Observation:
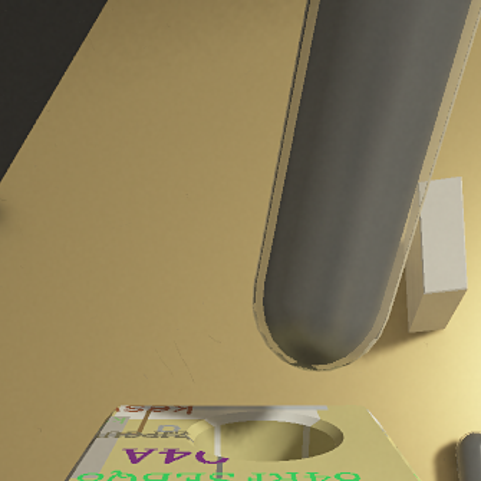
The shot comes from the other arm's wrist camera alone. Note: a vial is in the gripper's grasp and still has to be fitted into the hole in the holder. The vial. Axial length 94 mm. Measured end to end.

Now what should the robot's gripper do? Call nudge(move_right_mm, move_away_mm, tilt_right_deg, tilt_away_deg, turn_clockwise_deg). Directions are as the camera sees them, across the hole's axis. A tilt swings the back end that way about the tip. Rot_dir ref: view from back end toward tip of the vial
nudge(-5.9, -2.5, -11, 3, 0)
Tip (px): (304, 366)
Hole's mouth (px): (264, 433)
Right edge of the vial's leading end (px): (317, 369)
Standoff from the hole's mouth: 10 mm
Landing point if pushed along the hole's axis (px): (301, 429)
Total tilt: 11°
